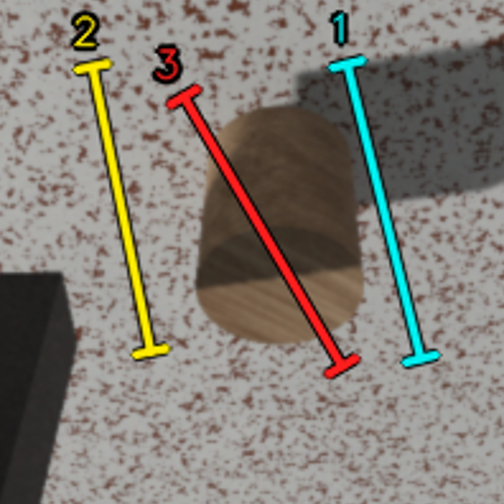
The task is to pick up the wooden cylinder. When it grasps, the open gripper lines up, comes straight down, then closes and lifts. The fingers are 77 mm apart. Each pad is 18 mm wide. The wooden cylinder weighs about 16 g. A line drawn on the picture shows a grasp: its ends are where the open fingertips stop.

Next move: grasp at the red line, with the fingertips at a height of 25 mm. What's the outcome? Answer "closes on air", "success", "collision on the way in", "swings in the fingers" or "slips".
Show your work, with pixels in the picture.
Open fingertips: [183, 96] and [342, 366]
Way in: clear.
The fingers overlap it by 10 mm from their tips.
Width at the pads: 30 mm
Once gripped, the pads press on it head-on.
Weight: about 16 g
Center of mass: [280, 220], 2 mm horizontally from the middle of where it's gripped
The pads can hold that.
Answer: success
